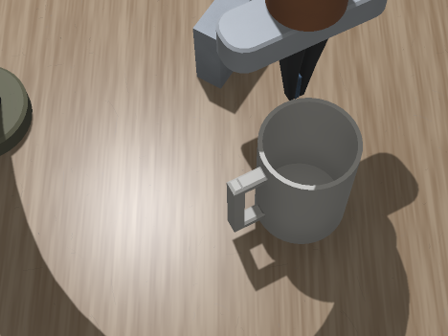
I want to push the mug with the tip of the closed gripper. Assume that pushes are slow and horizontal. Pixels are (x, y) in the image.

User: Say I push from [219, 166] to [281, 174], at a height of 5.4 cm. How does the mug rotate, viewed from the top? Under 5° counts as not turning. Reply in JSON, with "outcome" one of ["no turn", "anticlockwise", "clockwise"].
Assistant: {"outcome": "no turn"}
